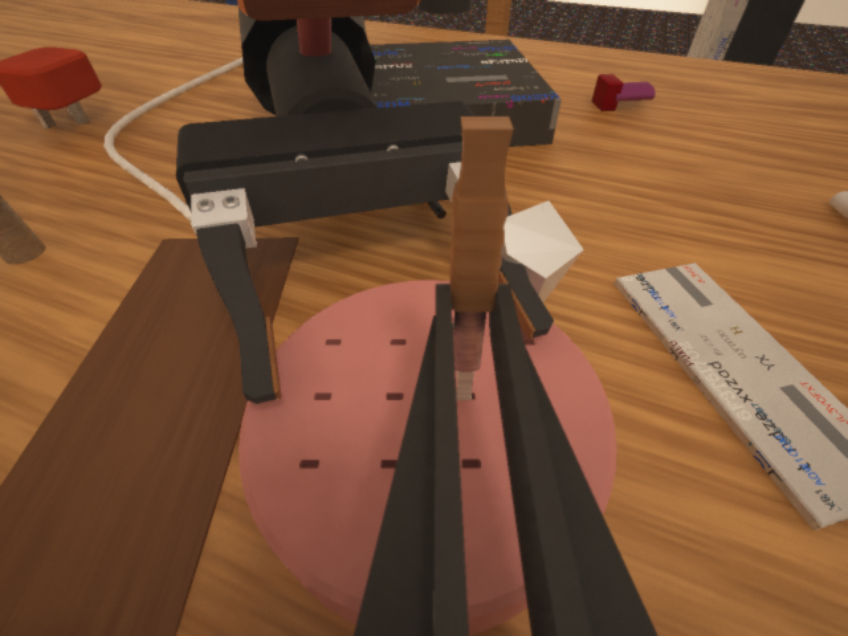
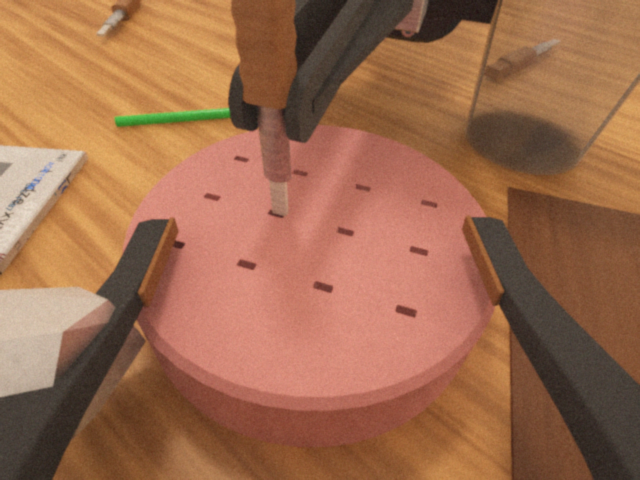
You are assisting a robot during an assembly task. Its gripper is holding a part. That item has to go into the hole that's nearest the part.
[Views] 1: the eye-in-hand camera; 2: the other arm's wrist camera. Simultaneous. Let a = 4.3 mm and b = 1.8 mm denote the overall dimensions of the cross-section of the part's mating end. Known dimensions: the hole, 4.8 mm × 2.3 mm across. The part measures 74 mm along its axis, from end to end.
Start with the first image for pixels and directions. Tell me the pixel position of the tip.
x=463, y=397

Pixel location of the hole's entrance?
x=466, y=396

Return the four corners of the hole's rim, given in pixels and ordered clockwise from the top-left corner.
x=457, y=392, x=474, y=392, x=475, y=399, x=458, y=399

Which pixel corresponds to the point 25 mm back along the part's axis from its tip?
x=468, y=334

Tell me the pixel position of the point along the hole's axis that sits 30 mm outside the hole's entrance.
x=474, y=324

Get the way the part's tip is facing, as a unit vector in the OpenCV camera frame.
[0.00, 0.74, 0.67]

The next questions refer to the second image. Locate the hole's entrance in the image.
x=276, y=213

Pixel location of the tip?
x=280, y=212

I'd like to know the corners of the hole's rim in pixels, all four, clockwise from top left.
x=270, y=209, x=285, y=213, x=282, y=218, x=266, y=214

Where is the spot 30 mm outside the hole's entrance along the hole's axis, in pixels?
x=271, y=117

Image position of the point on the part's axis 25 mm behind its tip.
x=274, y=139

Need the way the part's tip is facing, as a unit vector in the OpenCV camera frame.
[-0.01, 0.63, 0.78]

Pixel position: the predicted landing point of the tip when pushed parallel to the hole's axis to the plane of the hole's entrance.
x=280, y=213

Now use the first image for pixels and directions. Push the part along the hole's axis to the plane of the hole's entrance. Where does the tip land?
x=463, y=398

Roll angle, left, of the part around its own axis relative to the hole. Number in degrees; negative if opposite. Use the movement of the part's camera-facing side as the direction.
0

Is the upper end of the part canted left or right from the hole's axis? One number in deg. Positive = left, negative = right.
1

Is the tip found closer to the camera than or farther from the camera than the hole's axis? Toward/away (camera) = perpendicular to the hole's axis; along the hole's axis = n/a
Closer

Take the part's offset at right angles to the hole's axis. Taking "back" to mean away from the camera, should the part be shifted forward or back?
back

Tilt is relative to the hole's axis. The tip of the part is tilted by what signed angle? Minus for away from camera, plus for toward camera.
+4°

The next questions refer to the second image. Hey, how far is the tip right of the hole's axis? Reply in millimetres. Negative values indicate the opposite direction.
1

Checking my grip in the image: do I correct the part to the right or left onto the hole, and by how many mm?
Left, 1 mm
